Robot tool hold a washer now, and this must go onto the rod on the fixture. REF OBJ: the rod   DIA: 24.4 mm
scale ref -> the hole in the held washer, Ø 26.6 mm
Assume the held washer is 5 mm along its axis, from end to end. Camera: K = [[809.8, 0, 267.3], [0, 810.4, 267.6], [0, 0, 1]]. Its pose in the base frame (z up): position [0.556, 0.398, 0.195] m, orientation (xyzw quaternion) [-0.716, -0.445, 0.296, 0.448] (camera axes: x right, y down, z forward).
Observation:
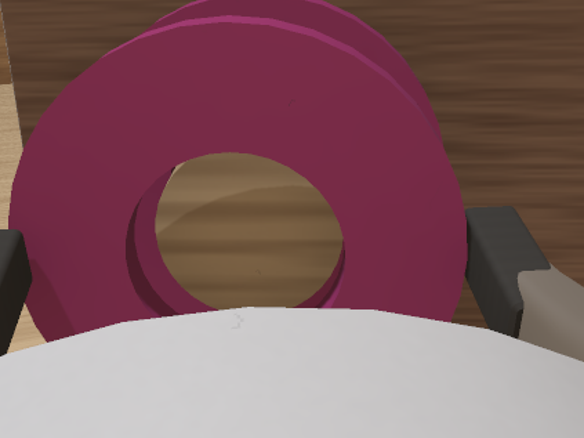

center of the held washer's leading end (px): [238, 242]
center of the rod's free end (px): [248, 232]
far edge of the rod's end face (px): [229, 313]
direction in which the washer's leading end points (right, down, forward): [0.06, -0.42, 0.90]
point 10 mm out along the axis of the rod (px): [241, 265]
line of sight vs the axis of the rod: 23°
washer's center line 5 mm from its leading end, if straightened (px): [234, 258]
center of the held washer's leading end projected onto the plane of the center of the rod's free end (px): [241, 232]

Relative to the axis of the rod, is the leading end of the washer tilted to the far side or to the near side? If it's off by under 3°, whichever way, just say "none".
none

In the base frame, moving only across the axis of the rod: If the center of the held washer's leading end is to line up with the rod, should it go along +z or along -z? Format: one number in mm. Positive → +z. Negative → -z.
0.0

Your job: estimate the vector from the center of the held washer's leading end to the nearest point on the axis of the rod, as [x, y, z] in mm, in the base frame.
[0.5, 0.9, 0.0]

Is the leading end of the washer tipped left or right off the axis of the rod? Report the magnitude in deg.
0°

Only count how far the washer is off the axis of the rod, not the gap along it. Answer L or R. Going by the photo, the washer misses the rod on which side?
L

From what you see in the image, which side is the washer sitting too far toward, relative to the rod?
The left

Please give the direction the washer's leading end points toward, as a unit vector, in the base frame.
[-0.87, 0.48, 0.00]

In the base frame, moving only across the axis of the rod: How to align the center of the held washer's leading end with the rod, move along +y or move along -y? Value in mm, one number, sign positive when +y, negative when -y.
+0.9
